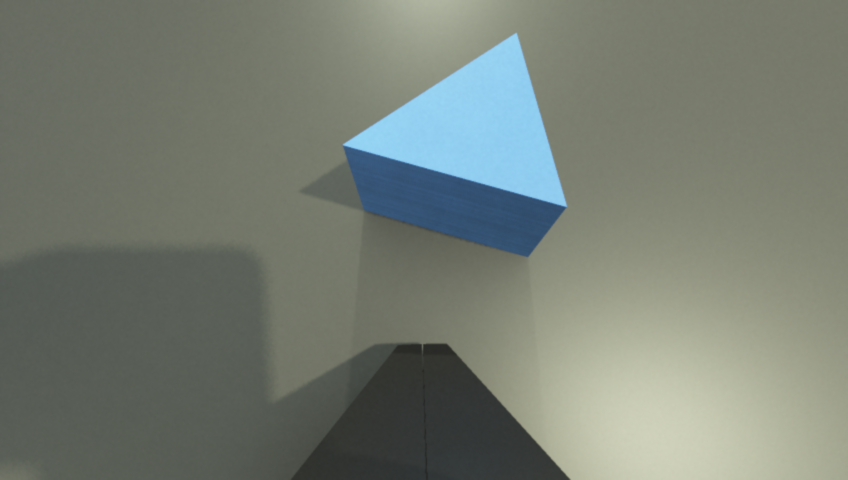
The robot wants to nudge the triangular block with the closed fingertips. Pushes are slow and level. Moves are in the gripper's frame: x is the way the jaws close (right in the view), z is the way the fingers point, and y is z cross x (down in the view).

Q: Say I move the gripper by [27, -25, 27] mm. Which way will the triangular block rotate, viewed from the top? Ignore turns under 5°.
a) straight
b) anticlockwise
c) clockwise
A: b

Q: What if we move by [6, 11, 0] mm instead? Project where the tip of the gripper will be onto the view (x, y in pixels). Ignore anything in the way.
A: [450, 385]

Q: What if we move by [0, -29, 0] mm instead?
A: [418, 230]
